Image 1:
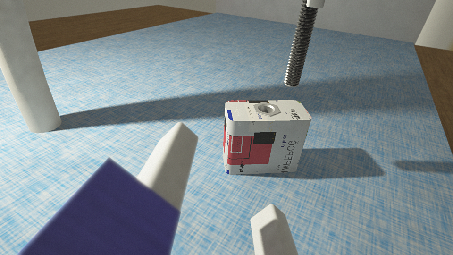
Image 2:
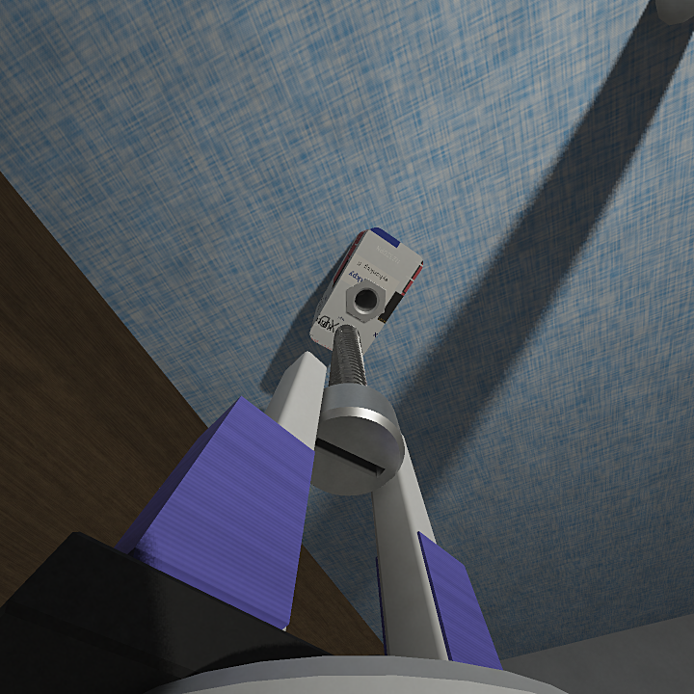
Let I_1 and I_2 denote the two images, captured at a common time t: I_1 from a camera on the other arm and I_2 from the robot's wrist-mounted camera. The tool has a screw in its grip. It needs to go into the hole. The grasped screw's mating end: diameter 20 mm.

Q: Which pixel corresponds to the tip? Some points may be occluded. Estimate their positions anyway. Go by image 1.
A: (291, 84)
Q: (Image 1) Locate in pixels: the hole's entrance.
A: (266, 108)
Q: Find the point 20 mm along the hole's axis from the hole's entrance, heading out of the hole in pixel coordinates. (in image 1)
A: (268, 95)
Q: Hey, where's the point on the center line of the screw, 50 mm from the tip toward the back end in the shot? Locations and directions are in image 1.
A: (300, 46)
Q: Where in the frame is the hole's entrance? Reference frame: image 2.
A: (366, 301)
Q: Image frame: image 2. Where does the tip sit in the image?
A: (347, 335)
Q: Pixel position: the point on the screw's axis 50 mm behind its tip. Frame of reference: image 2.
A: (347, 362)
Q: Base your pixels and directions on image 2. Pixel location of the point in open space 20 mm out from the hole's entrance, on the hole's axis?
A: (368, 306)
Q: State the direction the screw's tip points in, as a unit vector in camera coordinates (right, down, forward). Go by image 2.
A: [-0.01, -0.37, 0.93]
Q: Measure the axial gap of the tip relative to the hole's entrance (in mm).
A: 40 mm
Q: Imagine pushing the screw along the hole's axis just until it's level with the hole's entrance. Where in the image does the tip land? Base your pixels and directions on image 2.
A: (345, 320)
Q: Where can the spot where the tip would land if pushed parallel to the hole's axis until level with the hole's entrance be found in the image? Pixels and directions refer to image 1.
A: (285, 110)
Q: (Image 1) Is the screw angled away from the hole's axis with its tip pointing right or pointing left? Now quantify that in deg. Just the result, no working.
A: Left, 1°
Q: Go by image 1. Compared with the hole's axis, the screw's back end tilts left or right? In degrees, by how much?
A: Right, 1°
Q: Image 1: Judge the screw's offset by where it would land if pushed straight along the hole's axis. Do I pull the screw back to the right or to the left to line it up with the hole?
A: left
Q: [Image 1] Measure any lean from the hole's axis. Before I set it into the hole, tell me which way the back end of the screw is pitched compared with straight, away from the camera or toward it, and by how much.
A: Toward the camera by 2°
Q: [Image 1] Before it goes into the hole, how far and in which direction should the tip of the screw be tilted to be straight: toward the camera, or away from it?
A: 2° toward the camera
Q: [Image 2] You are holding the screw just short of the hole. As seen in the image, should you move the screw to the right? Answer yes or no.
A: Yes
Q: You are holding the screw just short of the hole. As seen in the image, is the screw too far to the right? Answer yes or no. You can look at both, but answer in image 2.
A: No
